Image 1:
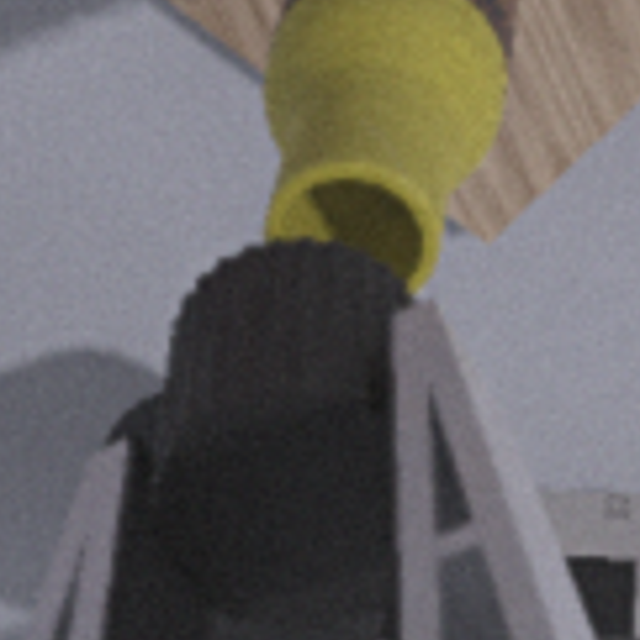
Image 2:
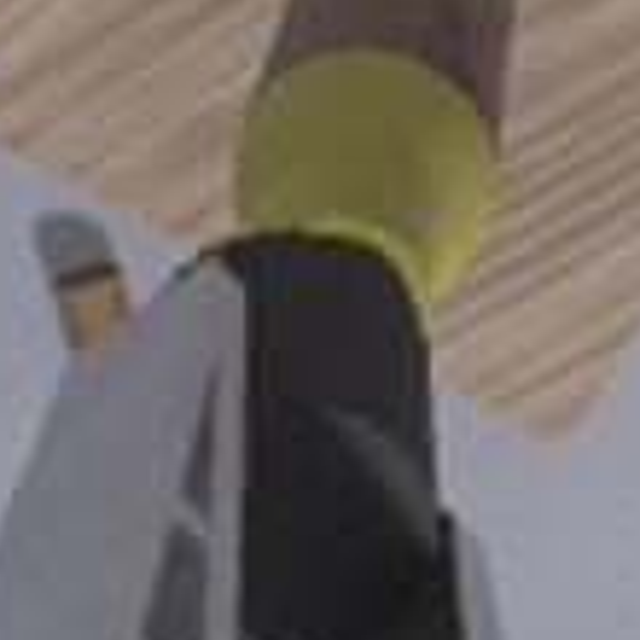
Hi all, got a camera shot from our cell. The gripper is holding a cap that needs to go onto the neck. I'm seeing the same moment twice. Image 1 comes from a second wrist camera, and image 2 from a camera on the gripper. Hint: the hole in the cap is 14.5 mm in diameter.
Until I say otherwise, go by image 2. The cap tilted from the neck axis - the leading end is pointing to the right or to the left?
left
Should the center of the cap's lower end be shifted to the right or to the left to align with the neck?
right
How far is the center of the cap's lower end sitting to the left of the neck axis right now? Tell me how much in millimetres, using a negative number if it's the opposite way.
+2.3
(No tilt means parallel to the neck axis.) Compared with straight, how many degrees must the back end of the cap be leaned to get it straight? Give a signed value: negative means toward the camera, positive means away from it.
-4°
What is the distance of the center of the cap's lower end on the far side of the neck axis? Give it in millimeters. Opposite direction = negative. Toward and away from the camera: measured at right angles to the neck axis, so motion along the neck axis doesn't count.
-1.3
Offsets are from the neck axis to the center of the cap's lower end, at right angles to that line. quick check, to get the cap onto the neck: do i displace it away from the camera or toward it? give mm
away from the camera, 1.3 mm
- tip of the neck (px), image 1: x=350, y=241
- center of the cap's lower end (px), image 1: x=300, y=351
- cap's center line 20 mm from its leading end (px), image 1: x=296, y=504
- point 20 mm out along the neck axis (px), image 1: x=317, y=392
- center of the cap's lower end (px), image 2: x=284, y=356
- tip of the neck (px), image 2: x=333, y=306
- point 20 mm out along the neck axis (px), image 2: x=304, y=431
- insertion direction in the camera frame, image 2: [0.10, -0.33, 0.94]
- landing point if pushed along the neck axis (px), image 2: x=304, y=281
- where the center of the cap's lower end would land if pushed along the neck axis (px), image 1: x=322, y=257
